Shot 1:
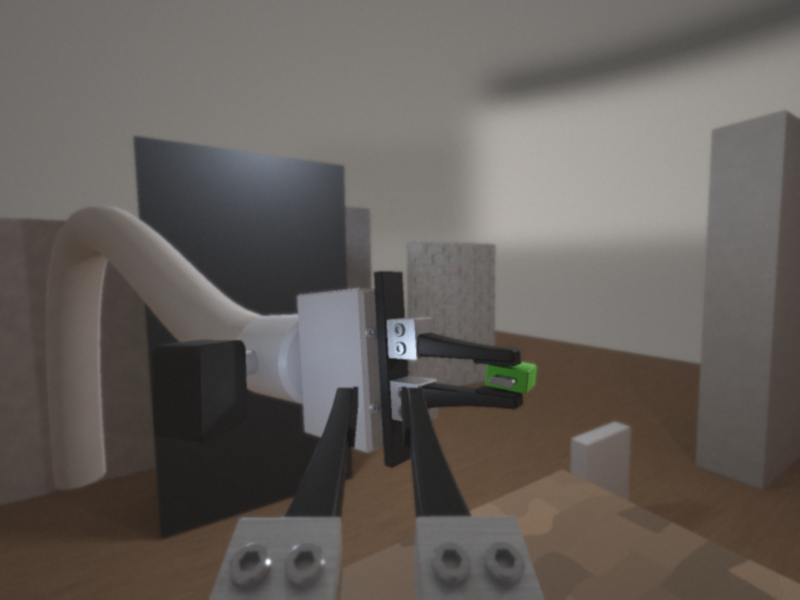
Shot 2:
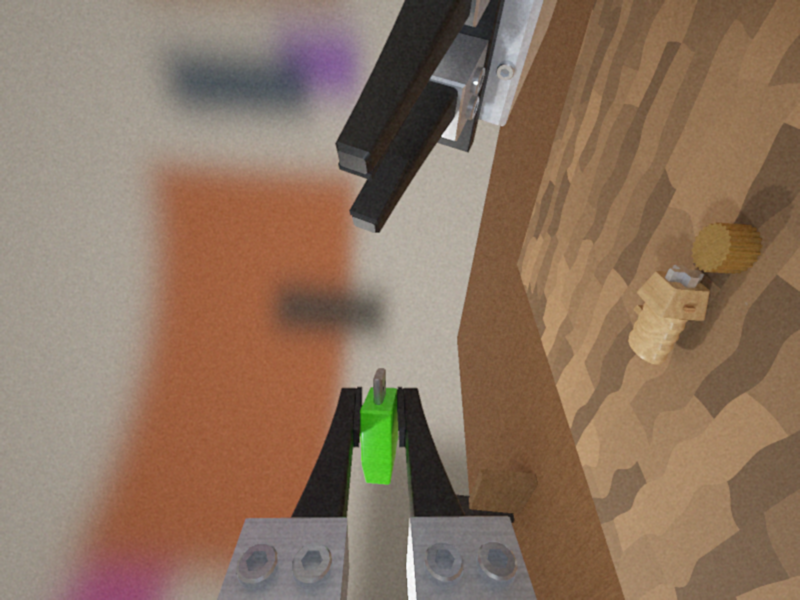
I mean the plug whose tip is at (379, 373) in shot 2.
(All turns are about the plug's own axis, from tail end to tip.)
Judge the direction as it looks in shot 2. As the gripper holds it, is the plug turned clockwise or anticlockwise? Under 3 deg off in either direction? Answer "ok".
Clockwise

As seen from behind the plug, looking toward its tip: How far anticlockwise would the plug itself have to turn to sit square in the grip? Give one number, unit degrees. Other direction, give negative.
-8.7
